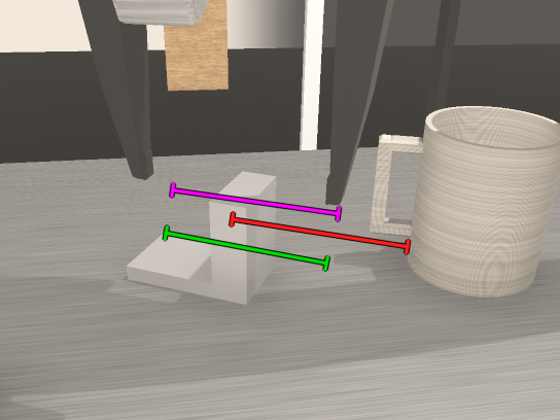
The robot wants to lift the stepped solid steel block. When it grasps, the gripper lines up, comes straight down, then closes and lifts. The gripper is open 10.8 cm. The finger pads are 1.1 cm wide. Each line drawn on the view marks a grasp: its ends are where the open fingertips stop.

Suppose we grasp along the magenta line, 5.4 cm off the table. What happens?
It's held firmly, and lifts cleanly.
